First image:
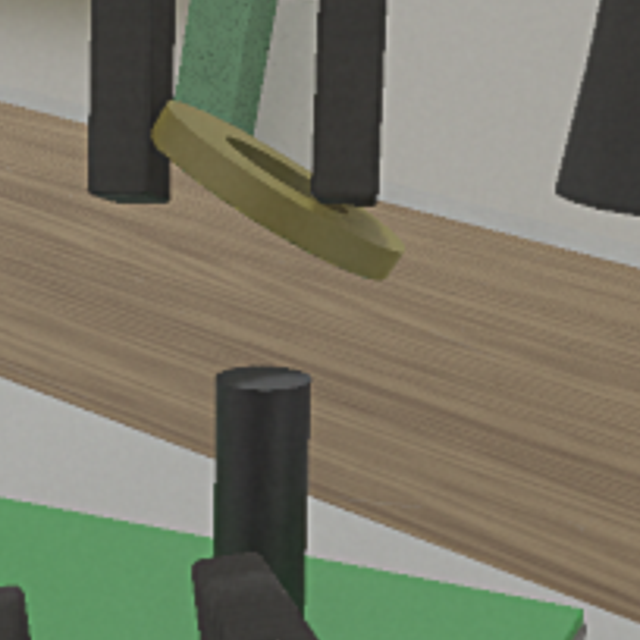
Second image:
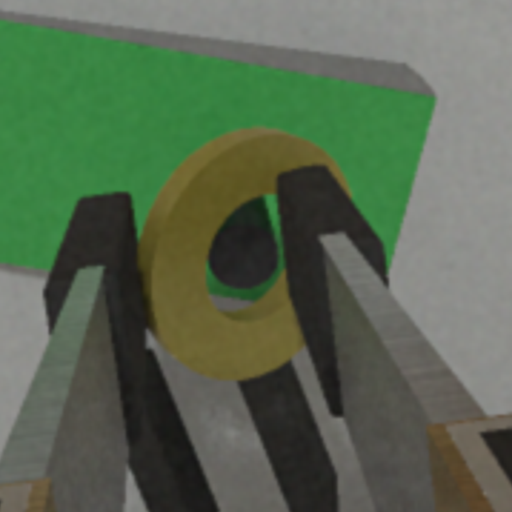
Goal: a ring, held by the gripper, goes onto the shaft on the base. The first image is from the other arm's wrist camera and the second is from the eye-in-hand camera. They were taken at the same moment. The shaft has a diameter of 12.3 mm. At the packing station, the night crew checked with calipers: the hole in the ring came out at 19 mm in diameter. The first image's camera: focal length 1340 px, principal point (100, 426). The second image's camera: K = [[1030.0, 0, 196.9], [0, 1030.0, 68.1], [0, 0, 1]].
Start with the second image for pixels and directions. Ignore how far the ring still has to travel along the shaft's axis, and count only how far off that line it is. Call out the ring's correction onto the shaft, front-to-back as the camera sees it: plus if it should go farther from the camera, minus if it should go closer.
+12.2 mm
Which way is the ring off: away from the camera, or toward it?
toward
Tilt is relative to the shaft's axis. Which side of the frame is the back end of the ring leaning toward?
Right
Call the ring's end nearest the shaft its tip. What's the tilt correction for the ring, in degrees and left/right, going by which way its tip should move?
31° right
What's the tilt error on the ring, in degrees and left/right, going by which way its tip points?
31° left
